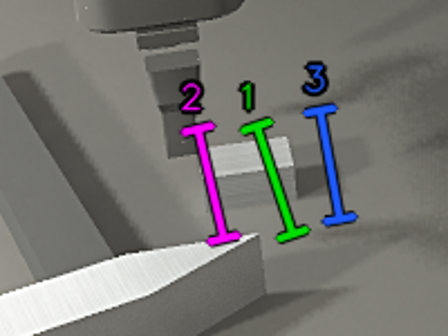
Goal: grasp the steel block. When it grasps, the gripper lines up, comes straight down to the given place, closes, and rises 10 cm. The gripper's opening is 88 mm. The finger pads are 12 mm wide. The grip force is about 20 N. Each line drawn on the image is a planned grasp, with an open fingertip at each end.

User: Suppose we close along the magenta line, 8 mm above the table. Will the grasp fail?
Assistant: No
